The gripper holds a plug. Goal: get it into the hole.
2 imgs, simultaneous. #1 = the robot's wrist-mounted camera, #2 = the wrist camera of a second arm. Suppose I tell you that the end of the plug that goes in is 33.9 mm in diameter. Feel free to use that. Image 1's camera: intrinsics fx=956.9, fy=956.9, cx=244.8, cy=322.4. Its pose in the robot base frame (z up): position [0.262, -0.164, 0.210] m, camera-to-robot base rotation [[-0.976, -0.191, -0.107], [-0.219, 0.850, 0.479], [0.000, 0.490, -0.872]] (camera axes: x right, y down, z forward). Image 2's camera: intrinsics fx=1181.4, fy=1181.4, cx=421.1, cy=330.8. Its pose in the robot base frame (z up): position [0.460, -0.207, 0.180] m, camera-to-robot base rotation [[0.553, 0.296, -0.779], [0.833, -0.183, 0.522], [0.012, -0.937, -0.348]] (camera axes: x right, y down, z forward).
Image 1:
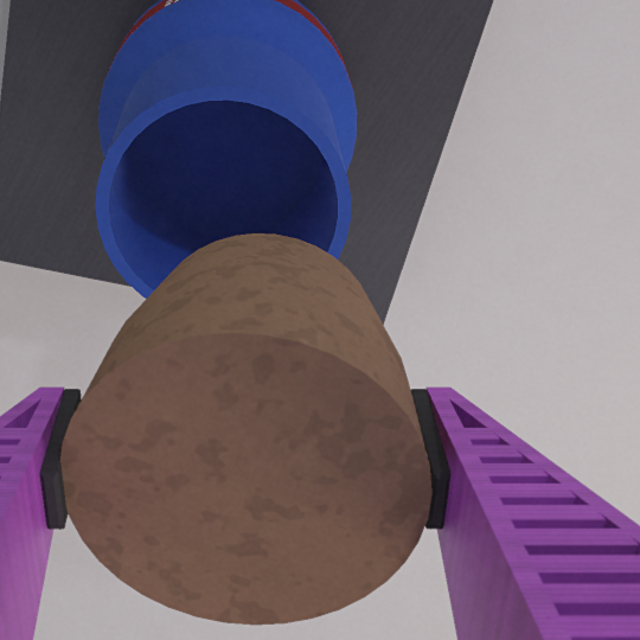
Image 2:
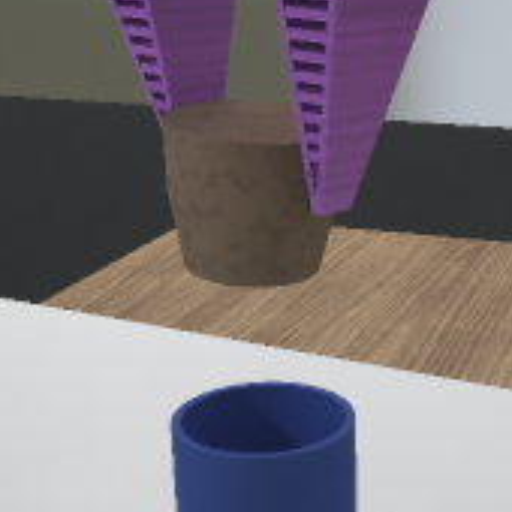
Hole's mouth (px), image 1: (223, 213)
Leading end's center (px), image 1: (262, 335)
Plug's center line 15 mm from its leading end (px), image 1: (254, 405)
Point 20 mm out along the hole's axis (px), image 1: (220, 271)
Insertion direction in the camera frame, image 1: [0.00, -0.49, 0.87]
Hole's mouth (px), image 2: (263, 417)
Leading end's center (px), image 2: (252, 263)
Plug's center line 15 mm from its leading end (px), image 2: (254, 193)
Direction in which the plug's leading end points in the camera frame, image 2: [-0.08, 0.92, 0.39]
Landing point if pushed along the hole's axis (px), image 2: (258, 405)
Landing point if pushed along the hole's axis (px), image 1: (259, 230)
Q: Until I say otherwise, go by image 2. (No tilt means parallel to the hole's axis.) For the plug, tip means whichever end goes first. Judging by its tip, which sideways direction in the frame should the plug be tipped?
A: Right
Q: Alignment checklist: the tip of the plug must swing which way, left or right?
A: right
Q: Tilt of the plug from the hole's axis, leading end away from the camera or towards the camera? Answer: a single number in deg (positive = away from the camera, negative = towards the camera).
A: 3.2
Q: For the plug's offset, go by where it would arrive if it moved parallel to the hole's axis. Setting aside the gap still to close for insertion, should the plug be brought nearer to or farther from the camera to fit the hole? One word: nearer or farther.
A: nearer
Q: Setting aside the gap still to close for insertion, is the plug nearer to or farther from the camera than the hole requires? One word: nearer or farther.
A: farther
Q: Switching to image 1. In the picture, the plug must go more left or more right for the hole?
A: More left
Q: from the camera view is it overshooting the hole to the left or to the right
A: to the right
